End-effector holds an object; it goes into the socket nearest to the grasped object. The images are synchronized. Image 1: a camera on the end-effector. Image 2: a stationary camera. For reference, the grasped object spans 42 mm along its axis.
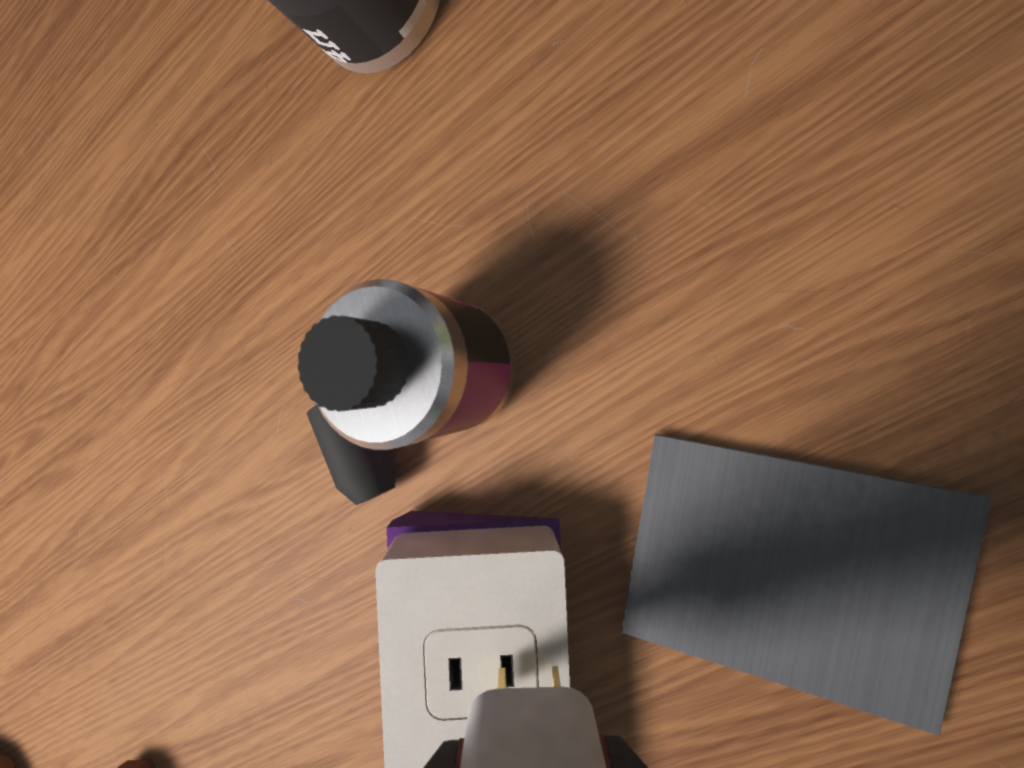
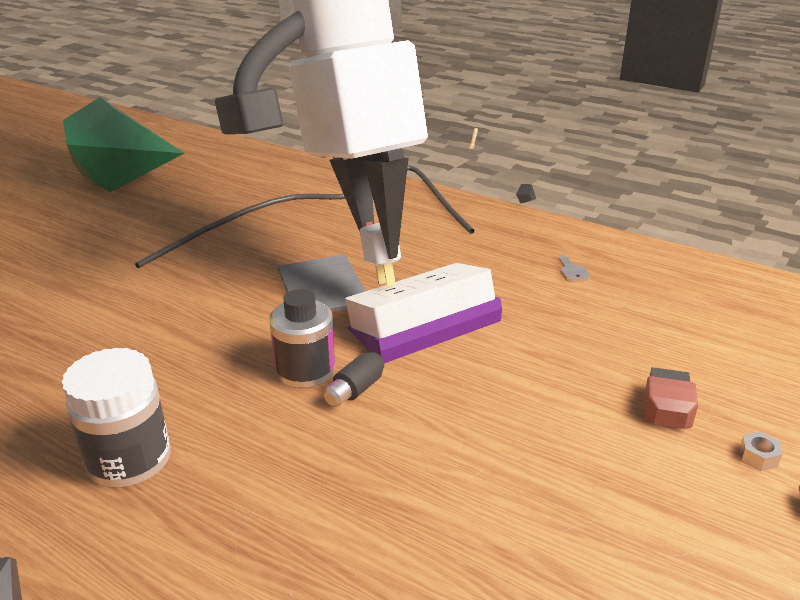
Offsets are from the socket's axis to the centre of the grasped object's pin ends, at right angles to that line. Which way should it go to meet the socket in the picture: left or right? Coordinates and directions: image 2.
Right
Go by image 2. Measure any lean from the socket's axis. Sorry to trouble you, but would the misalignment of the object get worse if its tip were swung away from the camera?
Yes
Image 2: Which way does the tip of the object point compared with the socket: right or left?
Left
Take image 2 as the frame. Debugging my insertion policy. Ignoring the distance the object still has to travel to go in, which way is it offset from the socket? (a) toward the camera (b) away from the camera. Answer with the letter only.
b
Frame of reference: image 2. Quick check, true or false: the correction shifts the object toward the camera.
True
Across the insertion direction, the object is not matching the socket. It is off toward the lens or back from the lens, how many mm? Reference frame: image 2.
Back from the lens, 11 mm.
